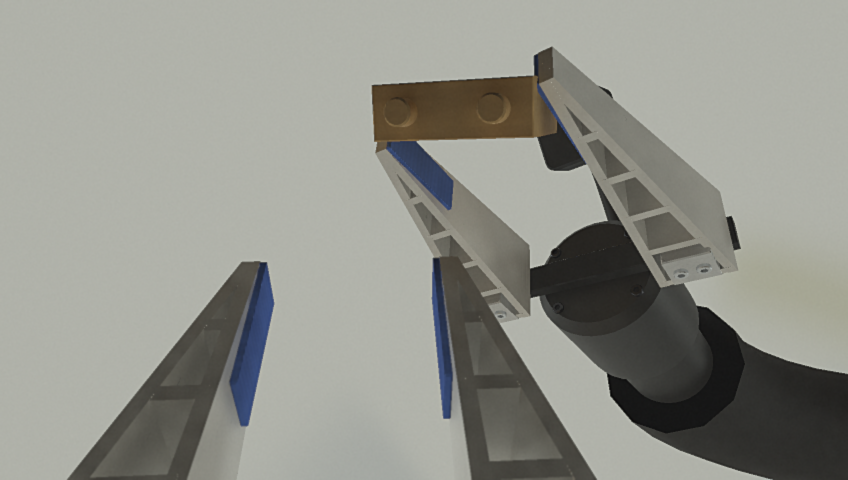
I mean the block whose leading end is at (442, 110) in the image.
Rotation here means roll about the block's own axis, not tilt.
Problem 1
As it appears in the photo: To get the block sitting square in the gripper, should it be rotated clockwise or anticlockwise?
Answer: anticlockwise

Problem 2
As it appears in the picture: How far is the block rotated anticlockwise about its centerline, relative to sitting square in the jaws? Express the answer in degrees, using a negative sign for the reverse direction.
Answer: -19
